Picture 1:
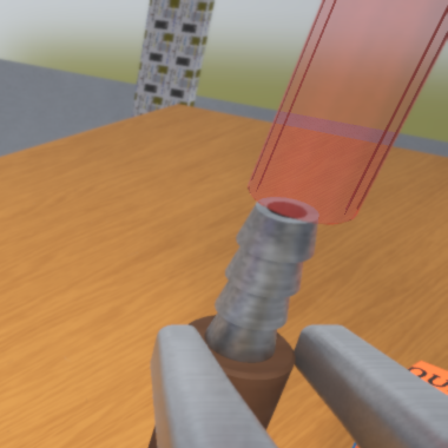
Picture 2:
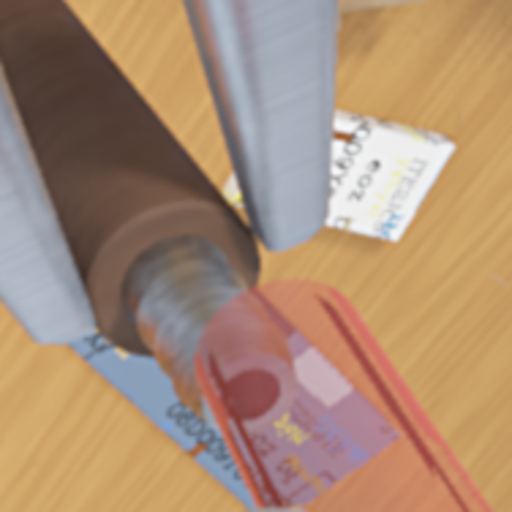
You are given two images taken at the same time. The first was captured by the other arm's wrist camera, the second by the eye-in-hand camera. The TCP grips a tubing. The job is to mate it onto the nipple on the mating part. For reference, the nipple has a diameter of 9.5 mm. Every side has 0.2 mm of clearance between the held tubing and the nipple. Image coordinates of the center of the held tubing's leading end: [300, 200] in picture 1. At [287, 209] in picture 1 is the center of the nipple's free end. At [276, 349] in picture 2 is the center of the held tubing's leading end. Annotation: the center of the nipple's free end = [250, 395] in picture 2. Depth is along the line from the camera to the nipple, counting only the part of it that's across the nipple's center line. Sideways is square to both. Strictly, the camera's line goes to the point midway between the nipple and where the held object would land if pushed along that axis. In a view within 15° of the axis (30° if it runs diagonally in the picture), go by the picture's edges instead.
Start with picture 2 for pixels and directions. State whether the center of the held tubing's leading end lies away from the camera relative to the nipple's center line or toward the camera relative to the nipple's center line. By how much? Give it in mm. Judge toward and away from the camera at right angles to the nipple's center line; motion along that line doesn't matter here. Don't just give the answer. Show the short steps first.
Picture 2: leading end at [276, 349], nipple at [250, 395]
Picture 1: leading end at [300, 200], nipple at [287, 209]
Let g be the gap along the axis, d the offset away from picture 2's camera, and s the offset to the right in picture 2
s ≈ 3.4 mm
In picture 2 it looks -1.9 mm out along the axis: 0.57 g + 0.82 d - 0.02 s = -1.9
In picture 1 it looks 1.4 mm out along the axis: 0.92 g + 0.29 d - 0.27 s = 1.4
Solving: g = 4.1 mm, d = -5.1 mm
=> 5.1 mm toward
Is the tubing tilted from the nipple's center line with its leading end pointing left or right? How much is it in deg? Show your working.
Leading end at [276, 349]
20 mm back along its center line: [355, 488]
If it were straight, that would be at [377, 486]
The difference has a component of 19.0 px left
At about 16.49 px/mm, that's 19.0 / 16.49 = 1.2 mm
Its back end leans asin(1.2 / 20) = 3° that way, so its leading end points right
=> 3° right
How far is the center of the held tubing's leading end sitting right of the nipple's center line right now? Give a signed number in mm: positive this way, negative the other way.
3.4
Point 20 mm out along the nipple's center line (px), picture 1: [346, 45]
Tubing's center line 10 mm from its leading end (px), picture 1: [338, 117]
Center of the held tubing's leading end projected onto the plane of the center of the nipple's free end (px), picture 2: [259, 326]
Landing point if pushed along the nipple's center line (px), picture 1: [288, 231]
